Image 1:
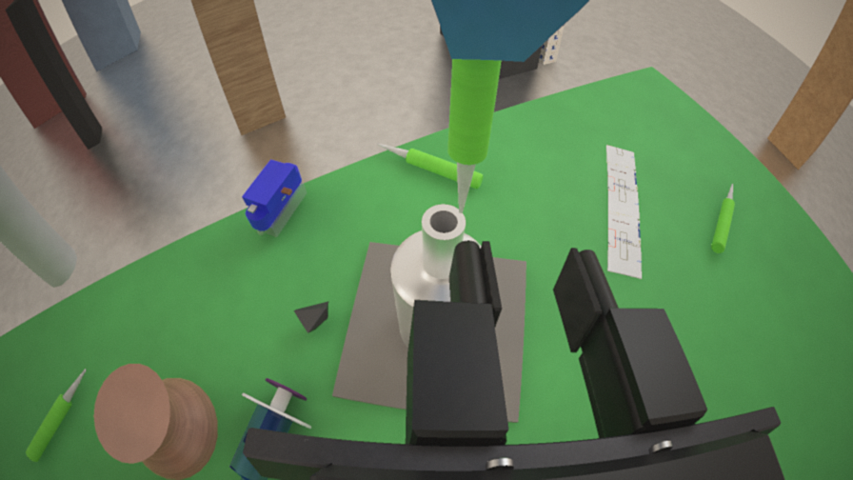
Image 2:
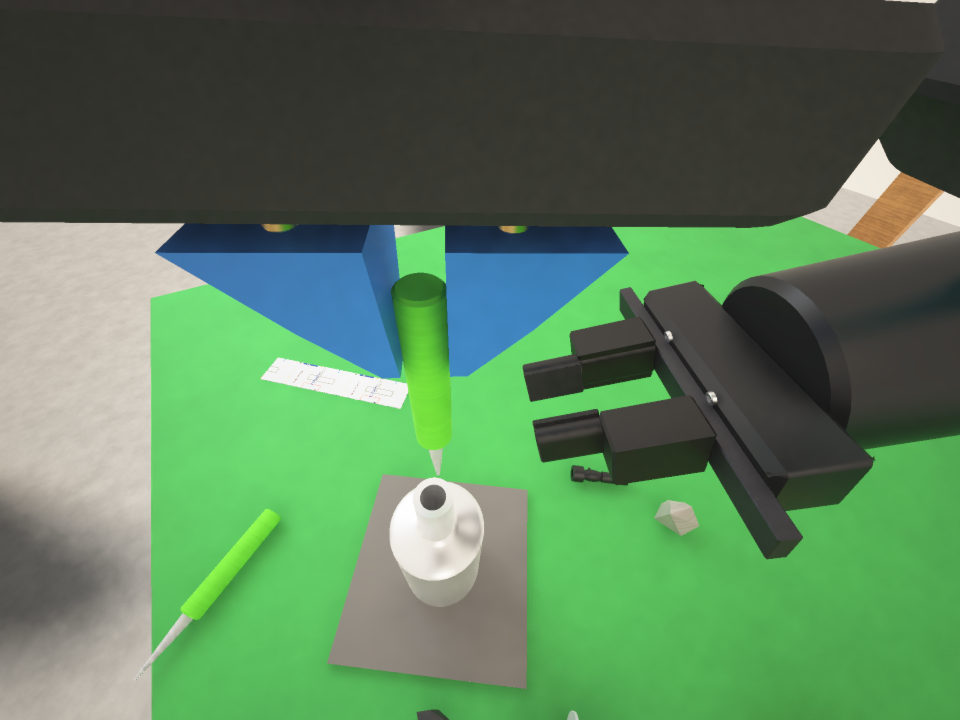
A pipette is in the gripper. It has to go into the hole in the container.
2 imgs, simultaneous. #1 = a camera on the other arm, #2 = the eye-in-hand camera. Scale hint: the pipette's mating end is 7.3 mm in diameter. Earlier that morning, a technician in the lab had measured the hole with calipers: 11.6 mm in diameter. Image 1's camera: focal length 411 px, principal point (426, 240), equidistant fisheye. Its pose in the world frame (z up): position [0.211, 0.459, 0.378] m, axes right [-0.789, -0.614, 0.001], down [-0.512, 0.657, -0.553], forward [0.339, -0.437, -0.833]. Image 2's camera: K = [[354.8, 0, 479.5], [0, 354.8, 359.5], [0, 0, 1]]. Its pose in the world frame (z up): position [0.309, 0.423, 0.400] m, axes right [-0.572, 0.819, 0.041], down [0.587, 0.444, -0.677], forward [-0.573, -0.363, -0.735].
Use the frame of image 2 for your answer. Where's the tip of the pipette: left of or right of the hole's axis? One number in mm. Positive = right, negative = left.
+3
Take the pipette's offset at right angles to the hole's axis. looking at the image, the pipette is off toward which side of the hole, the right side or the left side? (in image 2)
the right side
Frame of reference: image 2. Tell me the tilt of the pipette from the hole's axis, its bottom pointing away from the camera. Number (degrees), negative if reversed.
0.0
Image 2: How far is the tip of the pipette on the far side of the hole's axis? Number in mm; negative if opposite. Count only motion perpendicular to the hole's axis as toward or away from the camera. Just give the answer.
+6
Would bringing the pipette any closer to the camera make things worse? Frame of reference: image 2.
No
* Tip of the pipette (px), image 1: (460, 212)
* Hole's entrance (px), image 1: (443, 221)
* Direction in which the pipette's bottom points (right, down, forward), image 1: [0.00, 0.55, 0.83]
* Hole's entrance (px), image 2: (433, 497)
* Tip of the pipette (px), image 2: (438, 473)
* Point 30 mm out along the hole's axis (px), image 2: (428, 466)
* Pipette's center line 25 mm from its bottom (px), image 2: (435, 445)
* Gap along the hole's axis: 10 mm
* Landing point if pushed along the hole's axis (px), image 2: (439, 483)
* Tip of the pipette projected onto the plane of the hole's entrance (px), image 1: (459, 226)
